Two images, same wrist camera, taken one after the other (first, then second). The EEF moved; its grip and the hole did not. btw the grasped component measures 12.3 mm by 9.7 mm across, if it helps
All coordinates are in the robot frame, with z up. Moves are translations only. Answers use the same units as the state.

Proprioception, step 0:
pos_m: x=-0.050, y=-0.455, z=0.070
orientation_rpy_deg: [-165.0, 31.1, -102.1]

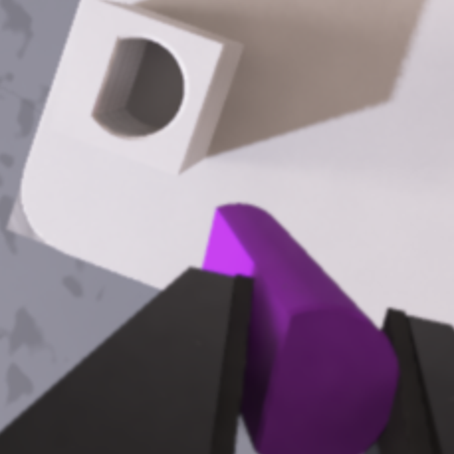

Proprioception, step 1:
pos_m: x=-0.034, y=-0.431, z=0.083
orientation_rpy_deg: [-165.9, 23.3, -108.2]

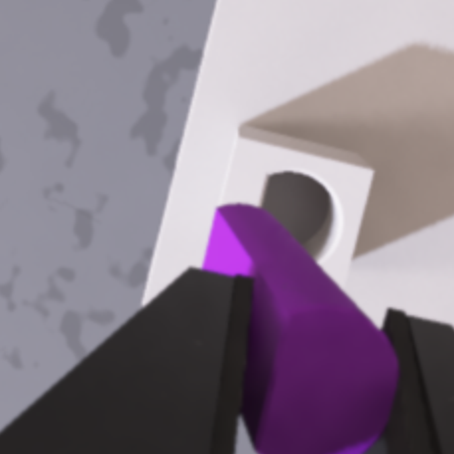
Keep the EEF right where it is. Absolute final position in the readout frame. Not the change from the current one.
x=-0.034, y=-0.431, z=0.083
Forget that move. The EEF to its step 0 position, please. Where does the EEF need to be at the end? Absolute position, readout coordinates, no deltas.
x=-0.050, y=-0.455, z=0.070
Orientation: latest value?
[-165.9, 23.3, -108.2]
